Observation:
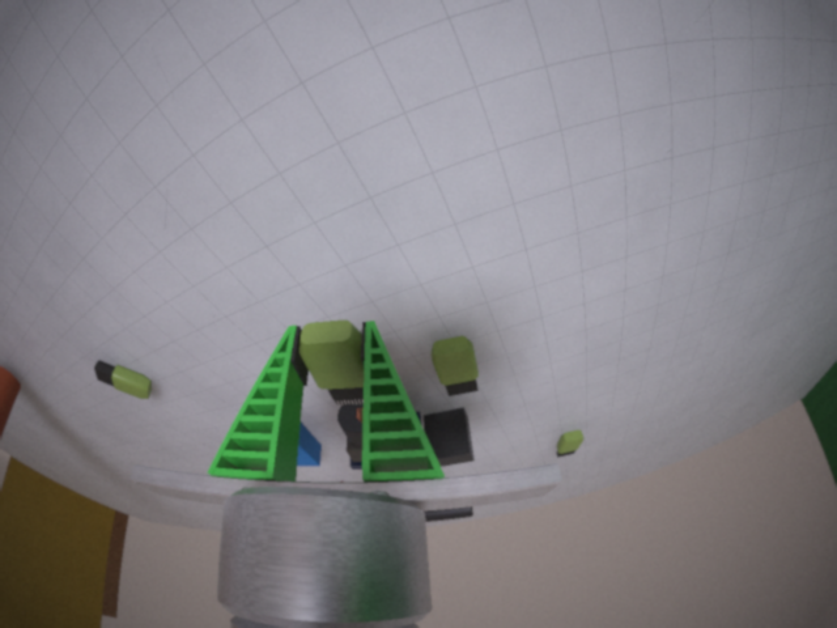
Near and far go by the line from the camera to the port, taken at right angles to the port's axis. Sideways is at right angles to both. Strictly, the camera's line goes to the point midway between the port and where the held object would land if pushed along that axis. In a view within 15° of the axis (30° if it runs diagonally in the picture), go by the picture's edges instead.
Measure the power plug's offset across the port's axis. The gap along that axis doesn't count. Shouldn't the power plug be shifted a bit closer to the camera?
No
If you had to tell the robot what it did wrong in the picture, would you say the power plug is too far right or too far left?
I'd say it's too far left.
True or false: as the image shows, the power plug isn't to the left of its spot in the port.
False
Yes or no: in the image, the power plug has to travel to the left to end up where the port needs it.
No
